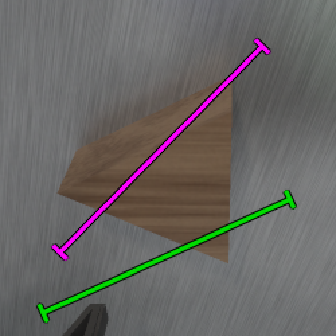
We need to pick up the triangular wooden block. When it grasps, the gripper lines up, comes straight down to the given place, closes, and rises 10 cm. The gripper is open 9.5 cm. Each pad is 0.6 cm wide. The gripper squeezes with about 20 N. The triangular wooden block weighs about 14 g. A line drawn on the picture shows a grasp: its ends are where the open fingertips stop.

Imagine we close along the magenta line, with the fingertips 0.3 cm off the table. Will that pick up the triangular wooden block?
Yes.
